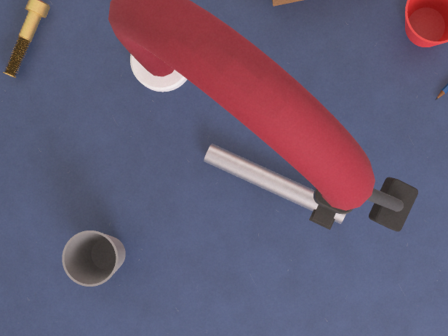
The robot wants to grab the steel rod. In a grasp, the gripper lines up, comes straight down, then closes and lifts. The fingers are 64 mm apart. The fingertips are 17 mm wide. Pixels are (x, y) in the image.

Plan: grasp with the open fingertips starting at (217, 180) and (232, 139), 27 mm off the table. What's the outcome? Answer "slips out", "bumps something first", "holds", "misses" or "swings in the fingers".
slips out
